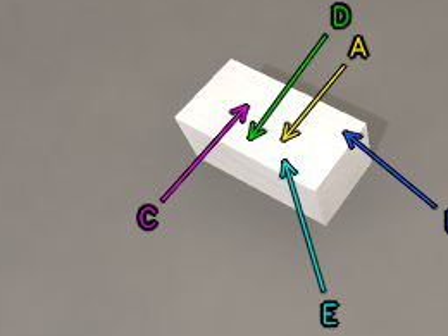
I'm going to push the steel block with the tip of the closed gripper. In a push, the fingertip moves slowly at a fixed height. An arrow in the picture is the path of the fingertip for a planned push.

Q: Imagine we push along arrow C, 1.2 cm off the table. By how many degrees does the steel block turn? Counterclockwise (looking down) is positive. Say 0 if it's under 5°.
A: -45
